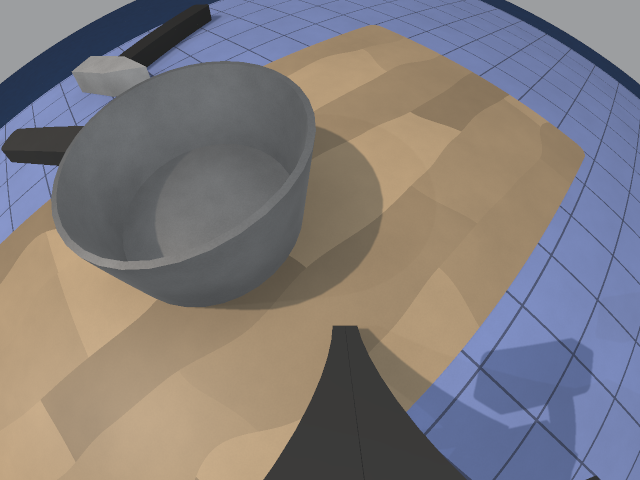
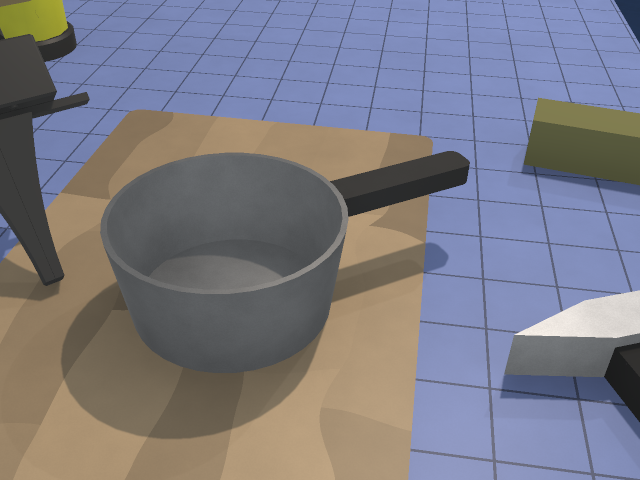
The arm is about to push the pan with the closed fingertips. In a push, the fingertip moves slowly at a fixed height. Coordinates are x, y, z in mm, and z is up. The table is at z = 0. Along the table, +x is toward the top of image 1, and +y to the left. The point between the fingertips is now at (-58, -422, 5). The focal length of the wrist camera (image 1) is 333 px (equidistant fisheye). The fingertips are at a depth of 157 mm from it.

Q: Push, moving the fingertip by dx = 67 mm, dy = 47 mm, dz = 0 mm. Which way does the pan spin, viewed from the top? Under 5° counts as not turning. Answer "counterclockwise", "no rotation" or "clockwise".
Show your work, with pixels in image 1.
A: The push goes from (344, 336) to (259, 221).
In image 1, it goes mostly up.
The center of mass is at (185, 187). Projected to the push's height, it's at (196, 207).
The push's line passes right of the center of mass.
Pushing up, right of the center of mass, turns it counterclockwise.
Answer: counterclockwise

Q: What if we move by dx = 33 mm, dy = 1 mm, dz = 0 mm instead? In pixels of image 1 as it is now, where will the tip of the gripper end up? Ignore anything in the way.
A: (339, 274)

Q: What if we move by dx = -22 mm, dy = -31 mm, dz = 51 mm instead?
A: (447, 361)

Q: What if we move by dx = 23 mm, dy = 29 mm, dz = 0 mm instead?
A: (287, 293)

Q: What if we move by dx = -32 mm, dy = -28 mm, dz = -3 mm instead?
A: (404, 398)

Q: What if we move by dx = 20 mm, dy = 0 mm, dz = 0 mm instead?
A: (343, 298)

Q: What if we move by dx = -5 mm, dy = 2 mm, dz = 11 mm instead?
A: (341, 341)

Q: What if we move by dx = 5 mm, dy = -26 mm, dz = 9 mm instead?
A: (399, 320)
